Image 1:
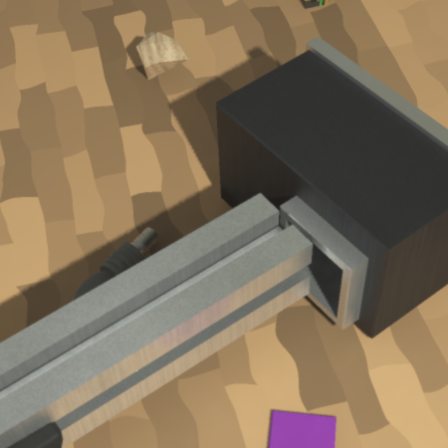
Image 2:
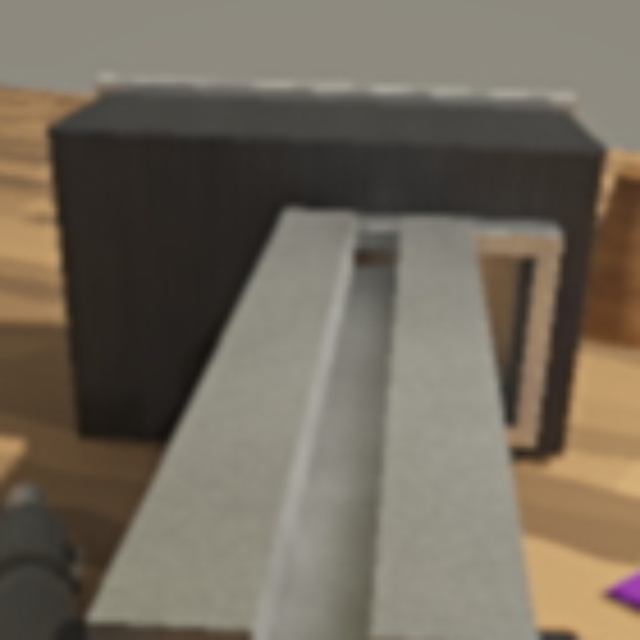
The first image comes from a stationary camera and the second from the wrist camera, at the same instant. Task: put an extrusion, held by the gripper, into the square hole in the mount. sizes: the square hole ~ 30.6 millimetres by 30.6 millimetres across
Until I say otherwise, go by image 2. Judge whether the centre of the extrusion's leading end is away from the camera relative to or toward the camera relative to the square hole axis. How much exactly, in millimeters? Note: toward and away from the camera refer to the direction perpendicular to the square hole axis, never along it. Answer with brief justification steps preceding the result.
Image 2: leading end at (374, 306), square hole at (439, 342)
Image 1: leading end at (284, 243), square hole at (311, 269)
Let g be the gap along the axis, d the offset away from image 2's camera, and s the offset to the right in image 2
s ≈ -10.6 mm
In image 2 it looks -7.5 mm out along the axis: 0.31 g + 0.95 d + 0.08 s = -7.5
In image 1 it looks 2.8 mm out along the axis: 0.91 g + 0.34 d - 0.25 s = 2.8
Solving: g = 3.2 mm, d = -8.0 mm
So: Toward, 8.0 mm
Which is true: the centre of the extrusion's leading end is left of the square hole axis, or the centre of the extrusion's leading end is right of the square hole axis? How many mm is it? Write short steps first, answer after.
Leading end at (374, 306), square hole at (439, 342)
Gap along the axis ≈ 3.3 mm
Pushed straight in, it lands at (374, 301)
Its miss has a component of 61.4 px left
Scale that way ≈ 5.8 px/mm
Offset = 61.4 / 5.8 = 10.6 mm
So: Left, 10.6 mm
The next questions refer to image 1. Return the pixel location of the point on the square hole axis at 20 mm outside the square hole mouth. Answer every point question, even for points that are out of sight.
(270, 297)
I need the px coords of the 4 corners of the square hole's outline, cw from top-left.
(285, 218), (343, 270), (336, 318), (283, 268)
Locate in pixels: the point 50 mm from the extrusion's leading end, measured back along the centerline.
(173, 311)
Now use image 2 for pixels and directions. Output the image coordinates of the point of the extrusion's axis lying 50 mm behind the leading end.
(359, 419)
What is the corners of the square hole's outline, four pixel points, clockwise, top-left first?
(354, 248), (537, 255), (517, 428), (348, 421)
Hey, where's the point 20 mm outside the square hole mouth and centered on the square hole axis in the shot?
(445, 382)
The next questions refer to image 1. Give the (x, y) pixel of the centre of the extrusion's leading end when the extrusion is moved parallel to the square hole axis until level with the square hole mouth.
(291, 239)
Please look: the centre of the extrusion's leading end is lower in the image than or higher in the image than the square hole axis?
Higher
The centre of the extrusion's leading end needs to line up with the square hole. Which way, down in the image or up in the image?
Down
